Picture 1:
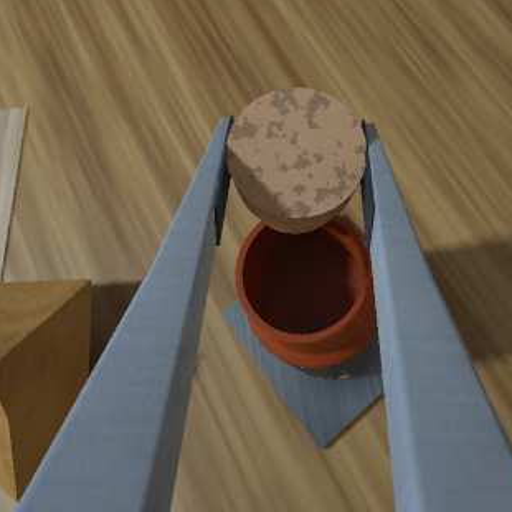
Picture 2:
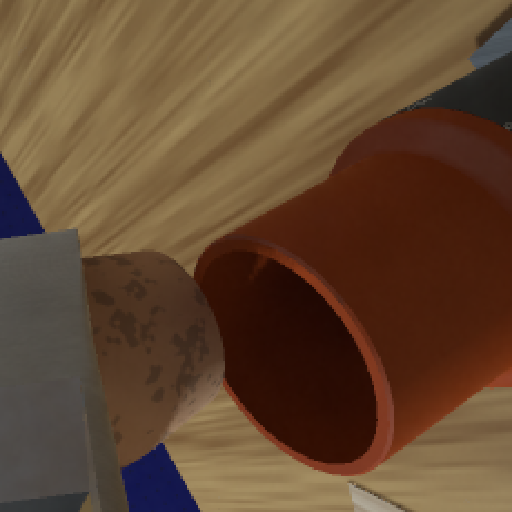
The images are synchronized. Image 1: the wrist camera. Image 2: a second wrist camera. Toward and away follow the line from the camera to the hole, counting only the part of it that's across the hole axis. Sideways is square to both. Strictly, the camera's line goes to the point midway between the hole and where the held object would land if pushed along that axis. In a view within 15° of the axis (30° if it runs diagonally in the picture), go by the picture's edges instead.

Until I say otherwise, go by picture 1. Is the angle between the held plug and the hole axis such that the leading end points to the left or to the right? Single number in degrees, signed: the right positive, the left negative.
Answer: -7
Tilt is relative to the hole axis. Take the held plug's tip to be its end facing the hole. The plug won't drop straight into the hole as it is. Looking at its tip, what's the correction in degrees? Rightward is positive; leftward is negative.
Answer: +7°
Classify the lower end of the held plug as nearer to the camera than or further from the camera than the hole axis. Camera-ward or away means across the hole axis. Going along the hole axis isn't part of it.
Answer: Further
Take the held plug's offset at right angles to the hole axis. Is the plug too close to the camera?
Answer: No.
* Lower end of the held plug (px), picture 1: (295, 187)
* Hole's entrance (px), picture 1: (302, 270)
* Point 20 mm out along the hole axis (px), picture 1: (292, 252)
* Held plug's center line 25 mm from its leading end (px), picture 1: (296, 152)
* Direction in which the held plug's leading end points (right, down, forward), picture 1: [-0.04, 0.43, 0.90]
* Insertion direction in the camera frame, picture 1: [0.10, 0.43, 0.90]
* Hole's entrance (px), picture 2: (279, 358)
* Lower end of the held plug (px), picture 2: (169, 329)
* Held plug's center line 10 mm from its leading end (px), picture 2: (114, 351)
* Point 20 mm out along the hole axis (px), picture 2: (159, 435)
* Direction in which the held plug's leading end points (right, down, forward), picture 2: [0.86, -0.31, 0.41]
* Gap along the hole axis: 1.8 mm
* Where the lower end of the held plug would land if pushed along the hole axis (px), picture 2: (178, 323)
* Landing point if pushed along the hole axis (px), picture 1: (296, 190)
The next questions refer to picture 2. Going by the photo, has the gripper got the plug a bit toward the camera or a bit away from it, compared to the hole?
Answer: A bit away from the camera, 18.5 mm.
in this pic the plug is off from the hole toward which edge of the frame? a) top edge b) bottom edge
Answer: a
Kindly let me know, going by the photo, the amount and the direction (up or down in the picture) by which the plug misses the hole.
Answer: Up, 11.4 mm
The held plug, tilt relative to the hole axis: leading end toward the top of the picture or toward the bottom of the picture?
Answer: Down
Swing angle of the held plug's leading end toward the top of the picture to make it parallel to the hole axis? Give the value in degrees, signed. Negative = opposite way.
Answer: 6
